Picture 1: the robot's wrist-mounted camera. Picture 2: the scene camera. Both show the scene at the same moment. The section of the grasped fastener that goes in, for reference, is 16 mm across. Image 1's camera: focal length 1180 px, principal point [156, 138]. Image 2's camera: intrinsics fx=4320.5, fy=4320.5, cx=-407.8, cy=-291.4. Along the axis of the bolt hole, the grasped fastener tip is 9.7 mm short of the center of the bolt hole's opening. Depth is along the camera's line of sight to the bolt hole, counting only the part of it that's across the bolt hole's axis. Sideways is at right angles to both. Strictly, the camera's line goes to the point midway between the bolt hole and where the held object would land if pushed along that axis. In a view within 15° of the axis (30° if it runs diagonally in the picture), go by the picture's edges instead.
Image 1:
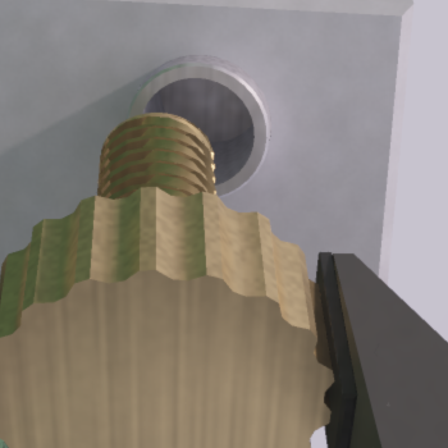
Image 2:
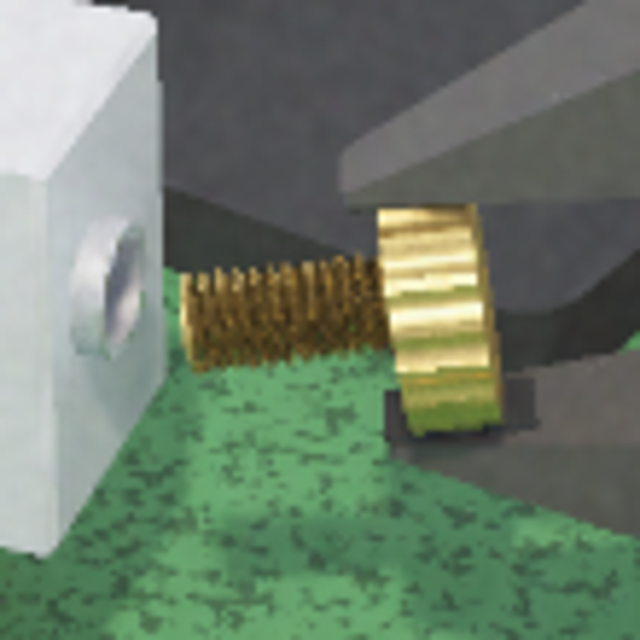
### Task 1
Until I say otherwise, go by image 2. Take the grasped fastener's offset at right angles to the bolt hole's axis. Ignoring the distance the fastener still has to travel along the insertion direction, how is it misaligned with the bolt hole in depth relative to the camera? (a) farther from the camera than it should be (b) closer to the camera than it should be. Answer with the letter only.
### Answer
a
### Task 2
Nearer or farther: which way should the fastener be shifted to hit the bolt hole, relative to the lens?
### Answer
Nearer
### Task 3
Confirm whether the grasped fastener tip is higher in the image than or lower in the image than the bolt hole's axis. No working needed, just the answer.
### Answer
Lower
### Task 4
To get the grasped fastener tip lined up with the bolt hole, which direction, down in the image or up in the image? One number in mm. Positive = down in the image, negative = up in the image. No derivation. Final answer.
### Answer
-3
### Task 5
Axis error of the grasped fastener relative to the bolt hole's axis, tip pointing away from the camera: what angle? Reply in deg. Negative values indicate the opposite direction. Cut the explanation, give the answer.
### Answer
-10
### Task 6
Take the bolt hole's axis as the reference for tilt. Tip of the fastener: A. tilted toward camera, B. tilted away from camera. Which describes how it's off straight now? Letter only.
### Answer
A
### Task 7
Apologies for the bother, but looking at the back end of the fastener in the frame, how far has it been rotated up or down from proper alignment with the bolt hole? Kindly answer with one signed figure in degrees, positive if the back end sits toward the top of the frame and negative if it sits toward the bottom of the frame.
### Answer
+17°
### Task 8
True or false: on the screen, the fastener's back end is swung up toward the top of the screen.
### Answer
True
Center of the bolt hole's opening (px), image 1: [196, 133]
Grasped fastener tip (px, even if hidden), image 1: [156, 156]
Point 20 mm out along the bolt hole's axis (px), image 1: [178, 181]
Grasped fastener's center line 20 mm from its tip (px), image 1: [156, 253]
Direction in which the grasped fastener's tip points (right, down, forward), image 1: [0.00, -0.59, 0.81]
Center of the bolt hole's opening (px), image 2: [124, 290]
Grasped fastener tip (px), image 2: [187, 325]
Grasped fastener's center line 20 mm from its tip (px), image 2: [321, 310]
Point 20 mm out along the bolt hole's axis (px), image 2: [252, 314]
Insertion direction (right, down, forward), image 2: [-0.89, -0.12, 0.43]
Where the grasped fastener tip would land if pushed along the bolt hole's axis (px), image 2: [126, 313]
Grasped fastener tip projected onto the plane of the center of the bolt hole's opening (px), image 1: [166, 134]
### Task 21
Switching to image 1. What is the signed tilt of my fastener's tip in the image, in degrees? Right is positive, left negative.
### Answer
-14°
